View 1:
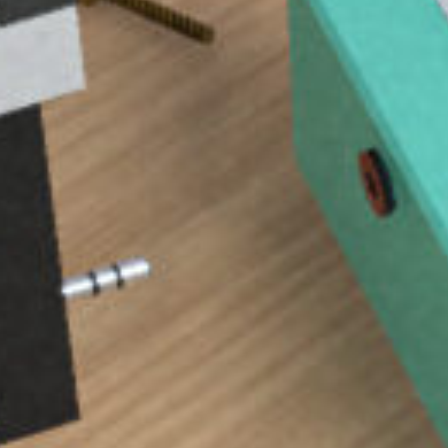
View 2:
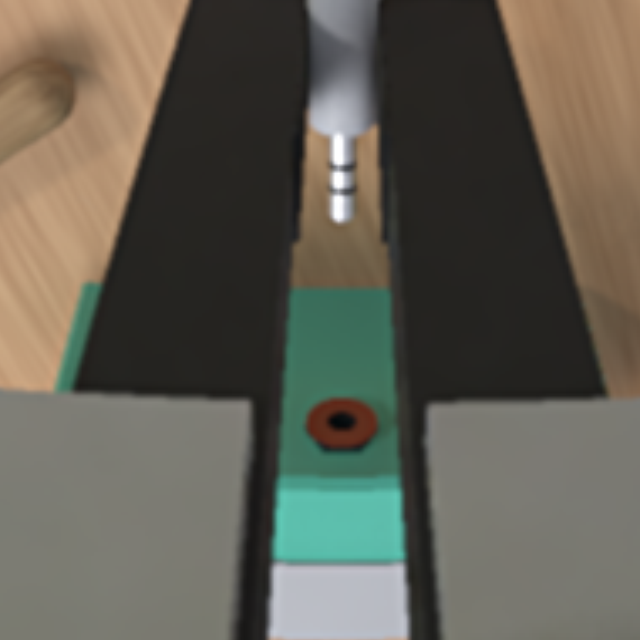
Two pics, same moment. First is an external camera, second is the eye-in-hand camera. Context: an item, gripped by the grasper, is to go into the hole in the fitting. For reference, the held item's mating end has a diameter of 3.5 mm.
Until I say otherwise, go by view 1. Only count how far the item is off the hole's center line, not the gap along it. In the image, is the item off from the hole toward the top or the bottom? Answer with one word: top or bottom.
bottom
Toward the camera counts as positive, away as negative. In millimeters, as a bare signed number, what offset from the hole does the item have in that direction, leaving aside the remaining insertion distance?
-1.9
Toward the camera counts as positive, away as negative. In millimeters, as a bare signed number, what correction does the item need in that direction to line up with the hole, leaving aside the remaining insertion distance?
1.9
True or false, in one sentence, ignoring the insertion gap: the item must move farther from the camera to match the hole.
False, it must not move farther from the camera.
